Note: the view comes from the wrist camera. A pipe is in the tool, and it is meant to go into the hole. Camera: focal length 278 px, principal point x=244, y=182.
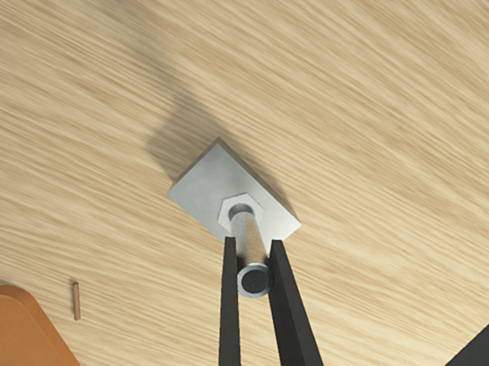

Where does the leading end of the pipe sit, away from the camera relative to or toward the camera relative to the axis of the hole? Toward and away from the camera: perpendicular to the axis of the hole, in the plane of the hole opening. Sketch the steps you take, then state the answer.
Tip at x=243, y=224, hole at x=240, y=215
Gap along the axis ≈ 30.7 mm
Pushed straight in, it lands at x=241, y=203
Its miss has a component of 12.6 px toward the camera
Scale that way ≈ 1.28 px/mm
Offset = 12.6 / 1.28 = 9.8 mm
So: Toward

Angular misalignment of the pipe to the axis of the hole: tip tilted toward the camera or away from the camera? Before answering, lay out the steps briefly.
If it were straight, the pipe would be seen about 29° from end-on
It's seen about 23° from end-on
Its tail end leans 29 - 23 = 6° toward the camera, so its tip points away from the camera
So: Away

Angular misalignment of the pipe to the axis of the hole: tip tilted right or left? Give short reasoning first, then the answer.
Tip at x=243, y=224
50 mm back along its center line: x=252, y=270
If it were straight, that would be at x=249, y=281
The difference has a component of 4.1 px right
At about 2.35 px/mm, that's 4.1 / 2.35 = 1.7 mm
Its tail end leans asin(1.7 / 50) = 2° that way, so its tip points left
So: Left

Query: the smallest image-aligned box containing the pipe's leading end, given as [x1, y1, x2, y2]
[230, 211, 256, 236]

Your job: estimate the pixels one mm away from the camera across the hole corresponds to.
1.3

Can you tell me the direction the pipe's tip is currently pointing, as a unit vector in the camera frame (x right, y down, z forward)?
[-0.08, -0.25, 0.97]
